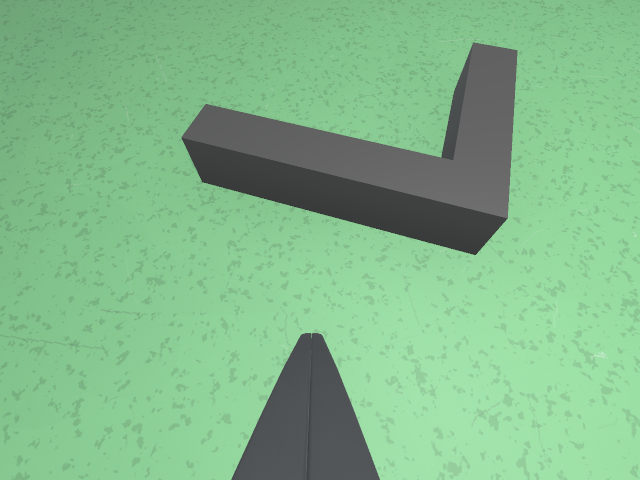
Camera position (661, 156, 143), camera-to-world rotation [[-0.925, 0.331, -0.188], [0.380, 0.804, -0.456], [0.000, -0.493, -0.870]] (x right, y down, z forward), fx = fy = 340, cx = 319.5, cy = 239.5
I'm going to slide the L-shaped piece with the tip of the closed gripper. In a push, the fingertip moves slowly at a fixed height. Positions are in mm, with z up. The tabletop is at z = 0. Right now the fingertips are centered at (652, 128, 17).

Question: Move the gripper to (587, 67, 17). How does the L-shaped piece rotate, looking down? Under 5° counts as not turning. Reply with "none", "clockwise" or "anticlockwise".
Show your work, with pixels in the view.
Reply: The push goes from (311, 339) to (390, 169).
In the view, it goes mostly up.
The center of mass is at (395, 155).
The push's line passes through the center of mass.
Pushing up, through the center of mass, slides it with almost no turn.
Answer: none

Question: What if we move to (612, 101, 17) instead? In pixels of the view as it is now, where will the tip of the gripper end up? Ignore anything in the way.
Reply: (376, 244)

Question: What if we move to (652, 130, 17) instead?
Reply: (313, 344)

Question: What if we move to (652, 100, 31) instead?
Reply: (282, 258)

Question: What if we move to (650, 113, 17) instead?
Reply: (303, 302)

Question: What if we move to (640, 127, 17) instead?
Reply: (341, 324)
